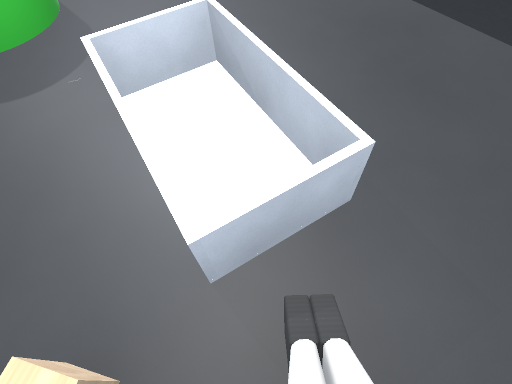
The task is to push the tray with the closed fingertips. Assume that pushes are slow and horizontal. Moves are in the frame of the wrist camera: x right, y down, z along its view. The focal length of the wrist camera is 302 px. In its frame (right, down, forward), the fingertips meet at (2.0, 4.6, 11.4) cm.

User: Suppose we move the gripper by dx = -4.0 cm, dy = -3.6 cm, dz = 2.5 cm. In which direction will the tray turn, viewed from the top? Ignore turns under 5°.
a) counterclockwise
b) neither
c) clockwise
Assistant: c

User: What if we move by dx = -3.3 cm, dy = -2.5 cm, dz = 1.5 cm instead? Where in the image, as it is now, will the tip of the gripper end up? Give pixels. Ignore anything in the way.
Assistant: (225, 241)

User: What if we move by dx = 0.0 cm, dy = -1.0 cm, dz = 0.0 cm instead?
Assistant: (308, 287)
